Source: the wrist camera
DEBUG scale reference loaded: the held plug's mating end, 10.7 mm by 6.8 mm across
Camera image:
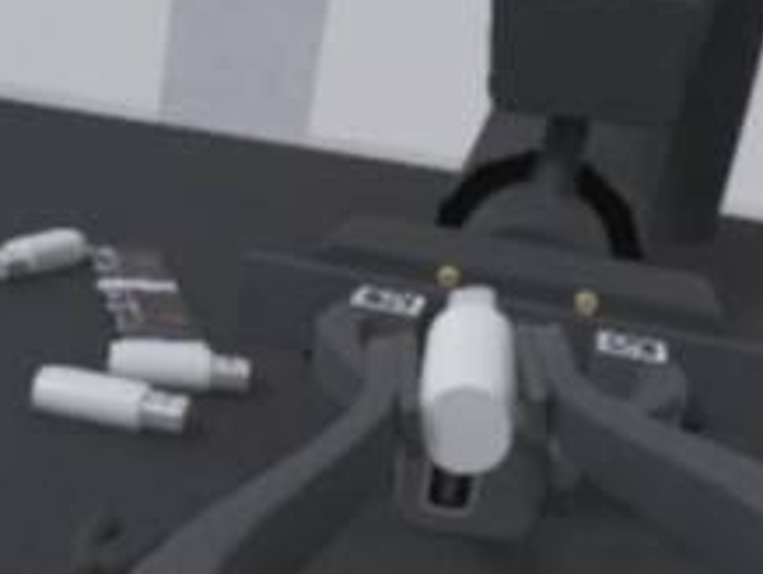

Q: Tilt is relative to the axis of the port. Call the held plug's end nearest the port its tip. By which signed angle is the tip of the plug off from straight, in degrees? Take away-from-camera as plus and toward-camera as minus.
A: -3°

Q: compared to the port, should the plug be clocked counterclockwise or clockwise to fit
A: clockwise

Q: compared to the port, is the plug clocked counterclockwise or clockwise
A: counterclockwise

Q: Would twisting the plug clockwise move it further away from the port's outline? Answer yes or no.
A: No

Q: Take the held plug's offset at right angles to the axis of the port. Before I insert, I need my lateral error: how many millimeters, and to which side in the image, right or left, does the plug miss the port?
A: 7 mm, right

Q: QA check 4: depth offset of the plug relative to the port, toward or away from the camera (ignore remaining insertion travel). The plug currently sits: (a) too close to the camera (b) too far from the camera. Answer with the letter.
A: a

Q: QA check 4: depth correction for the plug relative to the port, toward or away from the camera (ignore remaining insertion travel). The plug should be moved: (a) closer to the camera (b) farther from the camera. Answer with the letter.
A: b

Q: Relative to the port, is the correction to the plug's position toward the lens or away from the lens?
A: Away from the lens

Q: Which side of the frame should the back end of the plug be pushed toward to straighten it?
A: Right

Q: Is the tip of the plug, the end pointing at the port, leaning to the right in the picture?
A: Yes

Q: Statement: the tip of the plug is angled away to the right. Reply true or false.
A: true
